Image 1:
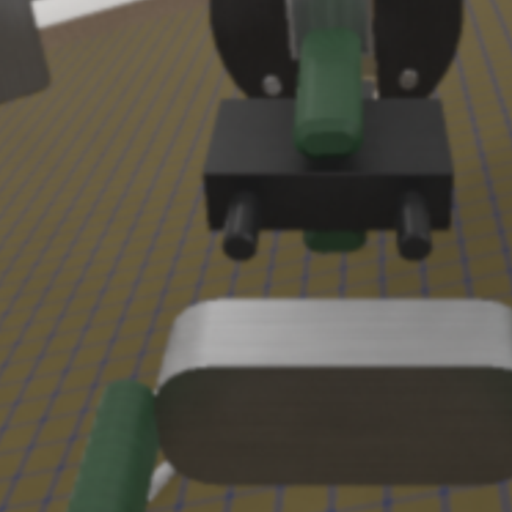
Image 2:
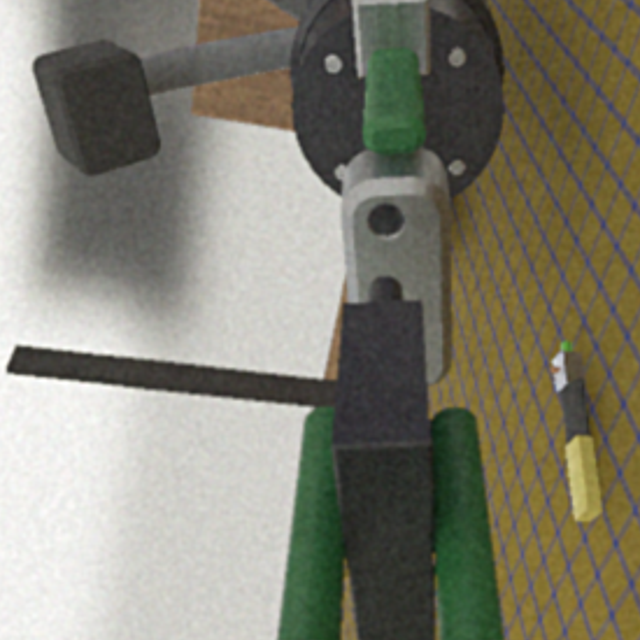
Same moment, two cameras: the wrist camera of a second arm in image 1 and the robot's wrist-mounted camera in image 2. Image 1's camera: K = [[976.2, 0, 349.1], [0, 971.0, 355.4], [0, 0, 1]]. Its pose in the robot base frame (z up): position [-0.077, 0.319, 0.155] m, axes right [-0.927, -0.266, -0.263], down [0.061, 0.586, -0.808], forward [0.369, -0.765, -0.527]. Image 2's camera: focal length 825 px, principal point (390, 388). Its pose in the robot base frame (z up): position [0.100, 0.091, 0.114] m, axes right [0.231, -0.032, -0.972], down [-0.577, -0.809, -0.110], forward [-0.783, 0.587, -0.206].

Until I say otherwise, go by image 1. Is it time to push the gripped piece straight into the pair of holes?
Yes. It's lined up and straight, so slide it straight in.
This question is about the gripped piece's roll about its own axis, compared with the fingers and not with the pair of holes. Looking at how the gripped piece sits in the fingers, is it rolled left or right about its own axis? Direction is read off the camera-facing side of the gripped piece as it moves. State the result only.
right
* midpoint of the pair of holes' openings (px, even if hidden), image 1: (326, 341)
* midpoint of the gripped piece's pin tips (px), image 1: (327, 248)
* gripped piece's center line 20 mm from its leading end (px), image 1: (329, 191)
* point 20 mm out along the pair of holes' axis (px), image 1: (328, 267)
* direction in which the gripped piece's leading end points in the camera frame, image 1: [0.00, 0.62, -0.78]
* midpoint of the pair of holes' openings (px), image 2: (390, 285)
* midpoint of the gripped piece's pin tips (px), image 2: (389, 358)
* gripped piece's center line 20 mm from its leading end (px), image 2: (390, 430)
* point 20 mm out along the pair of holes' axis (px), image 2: (390, 341)
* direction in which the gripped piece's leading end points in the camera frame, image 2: [0.00, -0.62, 0.78]
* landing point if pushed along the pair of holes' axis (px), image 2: (389, 284)
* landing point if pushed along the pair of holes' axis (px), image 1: (324, 341)
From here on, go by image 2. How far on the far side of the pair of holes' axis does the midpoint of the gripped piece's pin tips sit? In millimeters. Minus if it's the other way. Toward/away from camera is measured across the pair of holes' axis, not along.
-0.3
